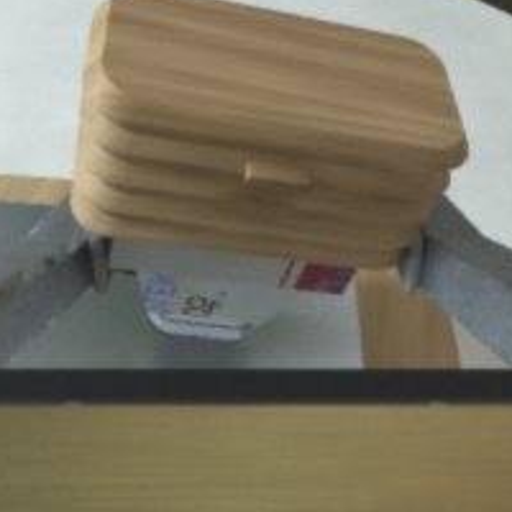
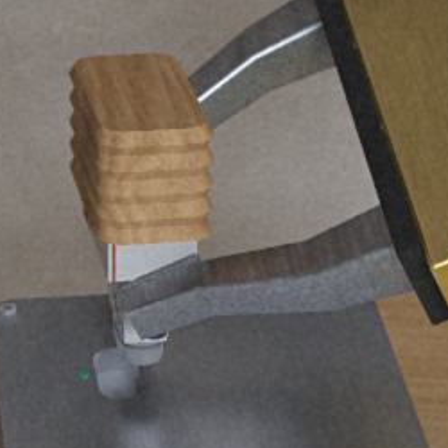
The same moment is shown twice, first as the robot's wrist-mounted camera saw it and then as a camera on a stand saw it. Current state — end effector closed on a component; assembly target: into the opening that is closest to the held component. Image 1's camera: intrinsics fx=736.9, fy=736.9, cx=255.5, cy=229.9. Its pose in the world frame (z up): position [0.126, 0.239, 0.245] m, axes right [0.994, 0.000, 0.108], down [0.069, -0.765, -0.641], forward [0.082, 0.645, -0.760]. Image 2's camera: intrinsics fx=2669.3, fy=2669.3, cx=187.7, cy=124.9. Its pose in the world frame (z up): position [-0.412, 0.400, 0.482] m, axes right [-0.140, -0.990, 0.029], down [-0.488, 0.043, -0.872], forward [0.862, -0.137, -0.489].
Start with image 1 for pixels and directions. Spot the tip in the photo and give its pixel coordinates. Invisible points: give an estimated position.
(199, 316)
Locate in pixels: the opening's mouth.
(200, 317)
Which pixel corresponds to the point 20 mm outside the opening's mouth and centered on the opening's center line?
(205, 262)
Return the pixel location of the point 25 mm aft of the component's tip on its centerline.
(225, 243)
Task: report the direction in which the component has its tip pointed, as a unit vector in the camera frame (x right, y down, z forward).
[-0.25, 0.62, 0.74]
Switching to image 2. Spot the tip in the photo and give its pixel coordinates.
(137, 346)
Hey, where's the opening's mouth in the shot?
(117, 373)
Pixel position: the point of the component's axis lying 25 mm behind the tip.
(138, 253)
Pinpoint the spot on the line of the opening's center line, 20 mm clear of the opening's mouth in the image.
(118, 305)
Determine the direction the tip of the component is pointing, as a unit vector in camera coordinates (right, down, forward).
[-0.01, 0.93, 0.36]
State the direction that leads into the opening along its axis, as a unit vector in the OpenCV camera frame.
[-0.03, 0.87, 0.49]
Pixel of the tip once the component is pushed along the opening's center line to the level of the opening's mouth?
(137, 372)
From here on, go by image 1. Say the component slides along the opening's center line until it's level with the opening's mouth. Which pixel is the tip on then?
(198, 336)
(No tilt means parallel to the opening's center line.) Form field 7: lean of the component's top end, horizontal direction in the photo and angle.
Right, 8°
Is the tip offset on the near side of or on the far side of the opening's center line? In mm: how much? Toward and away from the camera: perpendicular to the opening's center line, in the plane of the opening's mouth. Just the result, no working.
4.8 mm to the near side
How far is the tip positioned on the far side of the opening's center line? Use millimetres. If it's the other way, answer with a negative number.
-4.8
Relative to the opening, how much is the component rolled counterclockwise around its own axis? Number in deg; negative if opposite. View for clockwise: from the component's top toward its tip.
2
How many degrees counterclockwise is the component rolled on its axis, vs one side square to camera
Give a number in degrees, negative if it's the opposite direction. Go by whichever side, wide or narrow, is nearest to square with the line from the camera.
16
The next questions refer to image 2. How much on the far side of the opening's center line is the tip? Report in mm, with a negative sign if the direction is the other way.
0.3
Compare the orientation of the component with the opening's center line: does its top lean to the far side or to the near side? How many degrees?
8 degrees to the far side
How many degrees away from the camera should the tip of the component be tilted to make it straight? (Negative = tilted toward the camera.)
8°
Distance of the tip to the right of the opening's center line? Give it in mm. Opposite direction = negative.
4.8
